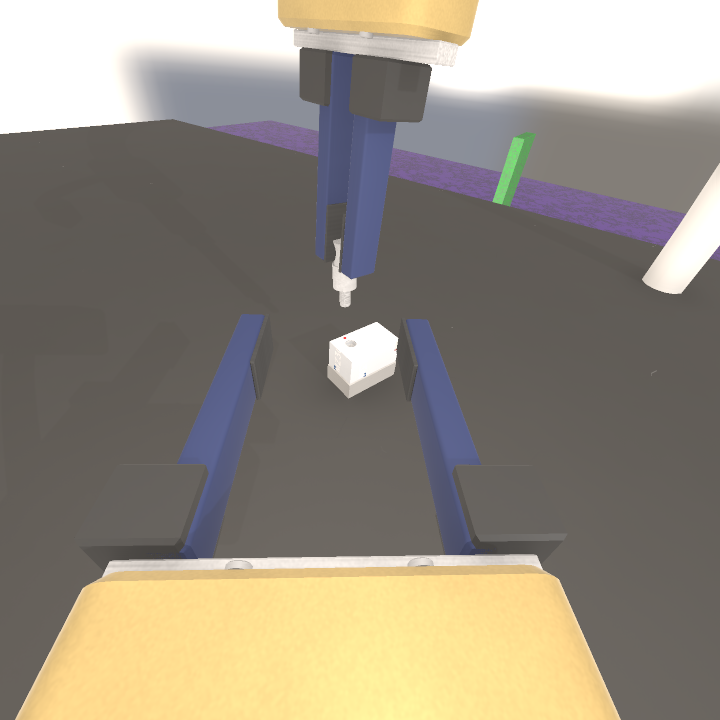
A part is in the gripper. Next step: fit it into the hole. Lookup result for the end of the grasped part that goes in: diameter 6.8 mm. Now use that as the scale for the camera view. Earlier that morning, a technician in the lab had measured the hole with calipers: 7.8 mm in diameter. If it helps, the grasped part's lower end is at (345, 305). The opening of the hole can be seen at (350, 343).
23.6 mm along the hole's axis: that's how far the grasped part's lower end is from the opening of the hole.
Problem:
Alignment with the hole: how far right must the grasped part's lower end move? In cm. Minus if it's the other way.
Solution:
0.6
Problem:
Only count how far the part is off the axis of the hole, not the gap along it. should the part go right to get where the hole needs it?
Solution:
yes
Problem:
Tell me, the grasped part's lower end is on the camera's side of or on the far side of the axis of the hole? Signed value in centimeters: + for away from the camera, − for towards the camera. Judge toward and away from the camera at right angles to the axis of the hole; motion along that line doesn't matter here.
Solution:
1.0
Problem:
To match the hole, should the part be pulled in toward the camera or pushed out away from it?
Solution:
Pulled in
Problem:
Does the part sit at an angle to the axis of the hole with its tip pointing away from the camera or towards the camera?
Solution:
towards
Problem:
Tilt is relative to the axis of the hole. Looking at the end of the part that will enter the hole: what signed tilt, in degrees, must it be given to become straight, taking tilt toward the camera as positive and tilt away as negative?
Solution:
-5°
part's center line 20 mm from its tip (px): (344, 275)
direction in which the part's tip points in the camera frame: [0.00, 0.79, 0.62]
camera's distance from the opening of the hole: 23.3 cm
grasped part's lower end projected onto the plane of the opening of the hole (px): (343, 334)
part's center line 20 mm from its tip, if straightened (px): (346, 276)
